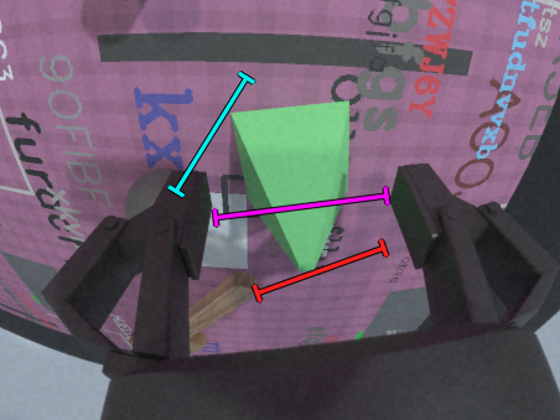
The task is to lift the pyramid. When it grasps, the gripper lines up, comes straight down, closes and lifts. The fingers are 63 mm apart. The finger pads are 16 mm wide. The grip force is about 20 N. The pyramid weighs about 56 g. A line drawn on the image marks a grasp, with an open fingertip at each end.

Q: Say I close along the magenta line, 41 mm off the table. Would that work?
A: Yes
